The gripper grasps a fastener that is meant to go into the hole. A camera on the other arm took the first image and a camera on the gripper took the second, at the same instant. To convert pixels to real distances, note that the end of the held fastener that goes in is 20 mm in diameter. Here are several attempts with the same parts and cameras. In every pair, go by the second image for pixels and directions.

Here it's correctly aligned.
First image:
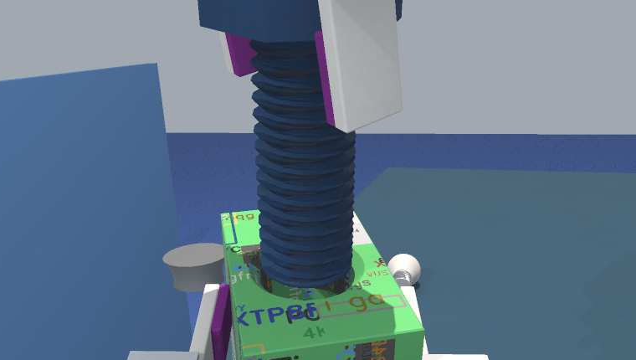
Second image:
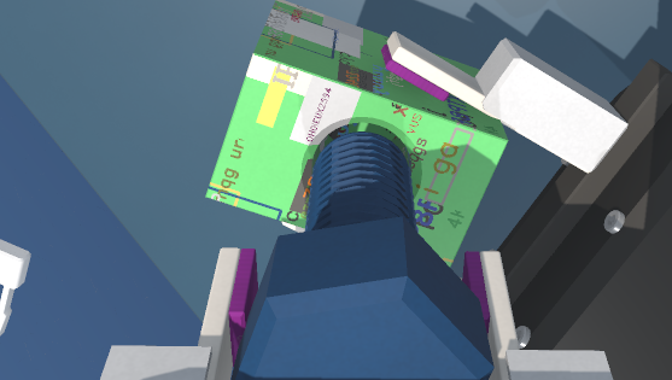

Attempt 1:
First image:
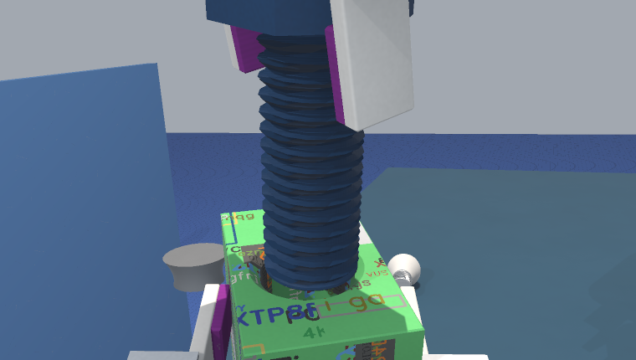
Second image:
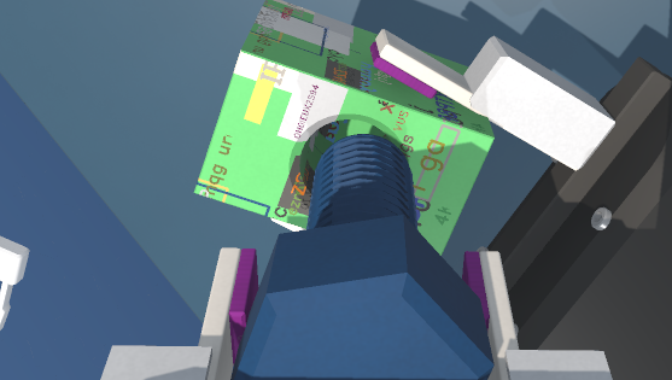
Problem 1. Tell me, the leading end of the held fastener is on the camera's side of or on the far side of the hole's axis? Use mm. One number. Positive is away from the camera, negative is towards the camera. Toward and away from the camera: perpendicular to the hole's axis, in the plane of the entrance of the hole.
0.6
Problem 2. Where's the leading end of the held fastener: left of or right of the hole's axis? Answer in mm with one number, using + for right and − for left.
3.0

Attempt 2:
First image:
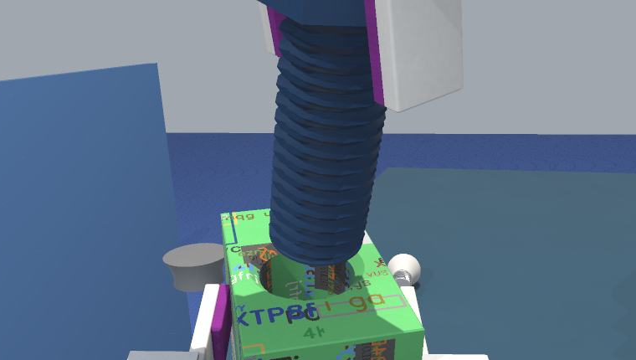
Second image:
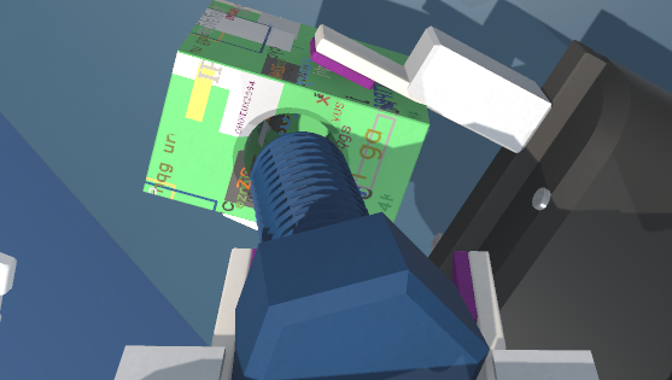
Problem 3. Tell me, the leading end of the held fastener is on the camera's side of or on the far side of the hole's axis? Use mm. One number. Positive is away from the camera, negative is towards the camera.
-1.4
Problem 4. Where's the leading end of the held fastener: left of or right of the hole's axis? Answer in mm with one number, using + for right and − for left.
2.1

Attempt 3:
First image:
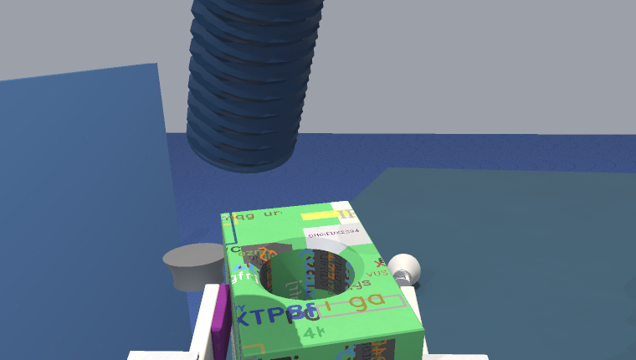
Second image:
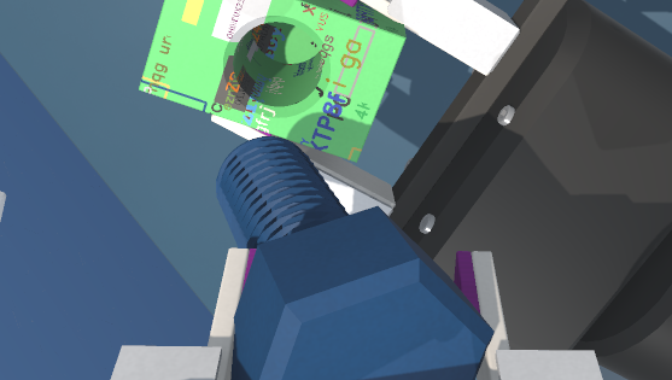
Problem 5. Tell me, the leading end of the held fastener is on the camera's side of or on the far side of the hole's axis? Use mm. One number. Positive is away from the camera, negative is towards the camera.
12.8
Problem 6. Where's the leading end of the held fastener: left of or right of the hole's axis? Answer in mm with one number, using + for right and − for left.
3.9
